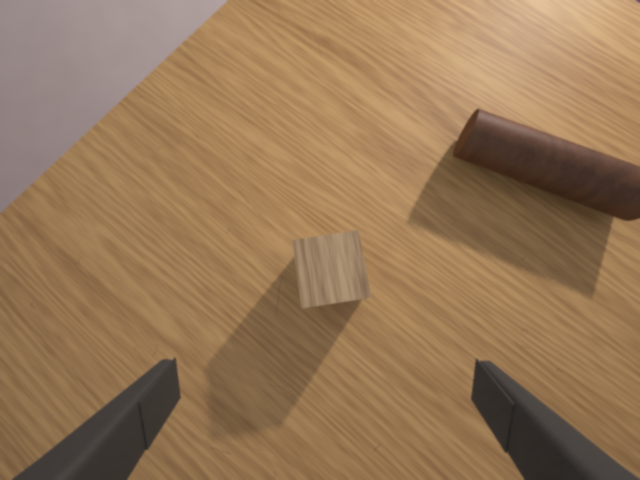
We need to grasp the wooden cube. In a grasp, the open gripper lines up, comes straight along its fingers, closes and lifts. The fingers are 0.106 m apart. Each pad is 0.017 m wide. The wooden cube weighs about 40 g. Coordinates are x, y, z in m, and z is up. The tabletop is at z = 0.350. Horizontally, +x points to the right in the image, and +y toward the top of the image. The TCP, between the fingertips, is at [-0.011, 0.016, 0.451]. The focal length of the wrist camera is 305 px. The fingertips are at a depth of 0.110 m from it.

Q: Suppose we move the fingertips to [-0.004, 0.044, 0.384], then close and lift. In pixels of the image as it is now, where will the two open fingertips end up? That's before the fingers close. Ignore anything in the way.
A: [247, 301] and [425, 301]

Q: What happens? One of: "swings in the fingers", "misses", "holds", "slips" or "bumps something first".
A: holds
